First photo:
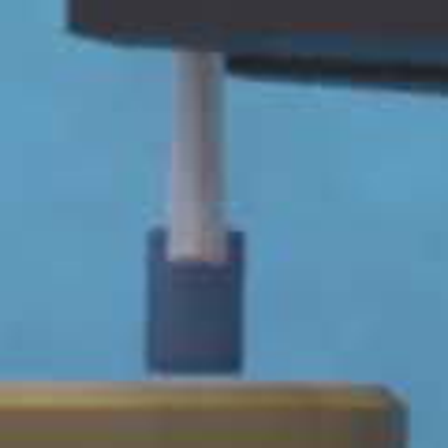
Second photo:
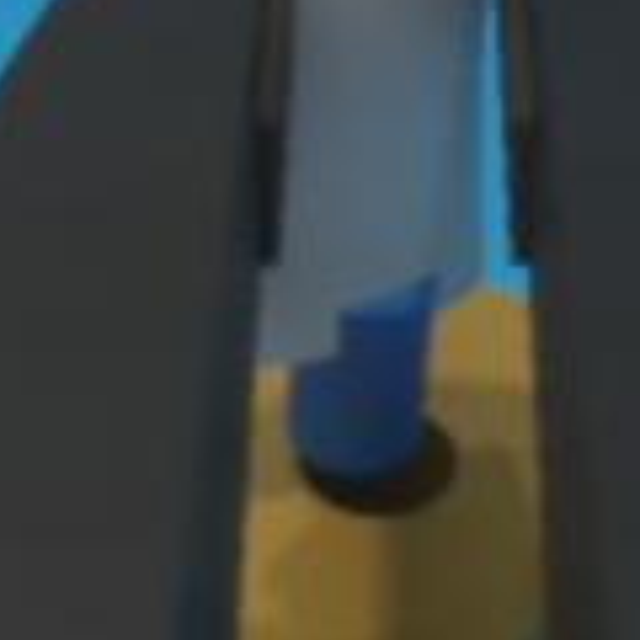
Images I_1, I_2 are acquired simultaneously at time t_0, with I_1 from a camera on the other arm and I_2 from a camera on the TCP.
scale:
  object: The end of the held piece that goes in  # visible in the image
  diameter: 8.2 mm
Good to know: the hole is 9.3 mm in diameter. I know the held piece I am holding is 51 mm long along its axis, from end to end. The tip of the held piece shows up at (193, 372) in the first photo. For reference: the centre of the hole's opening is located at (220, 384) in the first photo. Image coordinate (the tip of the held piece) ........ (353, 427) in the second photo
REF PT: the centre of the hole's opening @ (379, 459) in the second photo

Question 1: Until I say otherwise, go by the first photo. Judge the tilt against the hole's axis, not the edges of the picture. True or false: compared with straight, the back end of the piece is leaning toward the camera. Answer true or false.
false
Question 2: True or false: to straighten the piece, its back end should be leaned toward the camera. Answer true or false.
true
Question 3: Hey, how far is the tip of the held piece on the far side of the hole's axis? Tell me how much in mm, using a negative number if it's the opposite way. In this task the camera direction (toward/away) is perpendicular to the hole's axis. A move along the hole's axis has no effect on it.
-0.4
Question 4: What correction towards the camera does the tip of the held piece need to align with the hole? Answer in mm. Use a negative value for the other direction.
-0.4
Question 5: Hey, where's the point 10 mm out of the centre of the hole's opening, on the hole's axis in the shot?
(220, 261)
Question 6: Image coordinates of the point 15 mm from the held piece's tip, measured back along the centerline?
(197, 190)
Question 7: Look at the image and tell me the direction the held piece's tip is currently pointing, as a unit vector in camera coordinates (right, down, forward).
[-0.02, 0.99, -0.14]
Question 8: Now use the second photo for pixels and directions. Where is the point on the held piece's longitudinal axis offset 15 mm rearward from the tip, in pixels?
(372, 216)
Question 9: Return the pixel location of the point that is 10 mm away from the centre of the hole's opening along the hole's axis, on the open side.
(381, 323)
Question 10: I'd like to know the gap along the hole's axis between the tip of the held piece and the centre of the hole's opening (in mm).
0.9
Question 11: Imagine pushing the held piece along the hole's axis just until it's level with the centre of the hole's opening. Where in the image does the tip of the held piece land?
(353, 439)
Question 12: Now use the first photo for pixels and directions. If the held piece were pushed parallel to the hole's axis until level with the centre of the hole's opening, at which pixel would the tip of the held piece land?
(193, 384)
